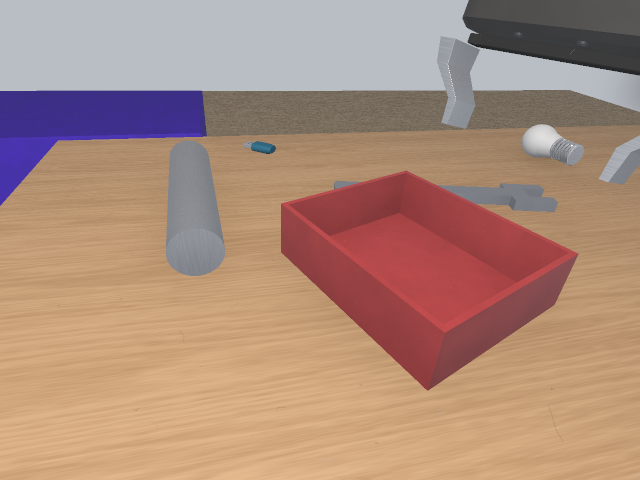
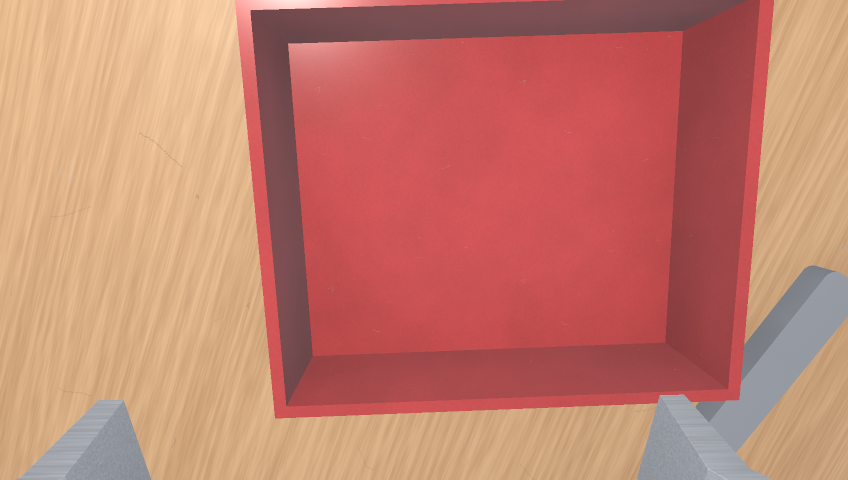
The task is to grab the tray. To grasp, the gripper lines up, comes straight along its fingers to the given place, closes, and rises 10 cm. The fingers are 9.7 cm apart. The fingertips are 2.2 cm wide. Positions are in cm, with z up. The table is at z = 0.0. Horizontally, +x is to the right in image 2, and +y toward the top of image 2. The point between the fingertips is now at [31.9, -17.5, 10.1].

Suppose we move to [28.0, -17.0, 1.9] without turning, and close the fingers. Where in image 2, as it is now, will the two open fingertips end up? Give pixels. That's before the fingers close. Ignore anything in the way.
[158, 296] and [429, 294]

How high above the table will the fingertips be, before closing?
1.9 cm

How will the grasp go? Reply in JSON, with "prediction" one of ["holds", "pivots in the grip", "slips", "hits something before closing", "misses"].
{"prediction": "holds"}
